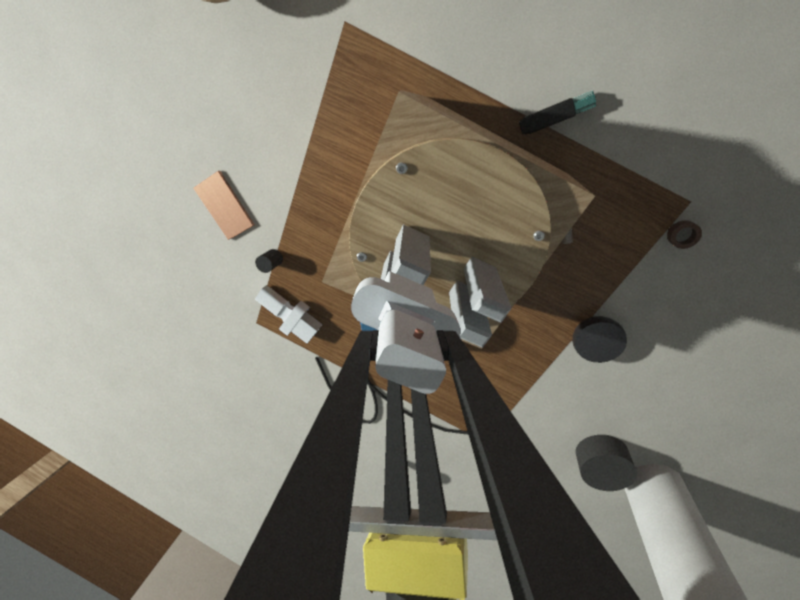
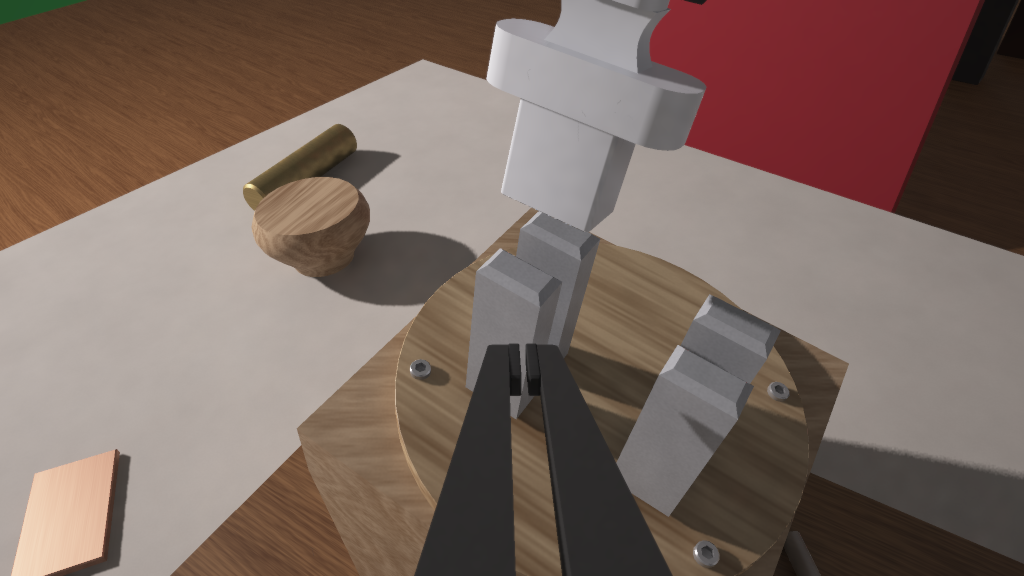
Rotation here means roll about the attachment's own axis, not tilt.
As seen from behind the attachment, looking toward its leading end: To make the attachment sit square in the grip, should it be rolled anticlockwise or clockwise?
anticlockwise
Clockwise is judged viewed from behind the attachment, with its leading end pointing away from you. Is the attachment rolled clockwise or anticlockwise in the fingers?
clockwise
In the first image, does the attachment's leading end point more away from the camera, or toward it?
away
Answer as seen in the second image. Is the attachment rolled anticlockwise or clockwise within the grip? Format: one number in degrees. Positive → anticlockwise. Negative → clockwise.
-23.7
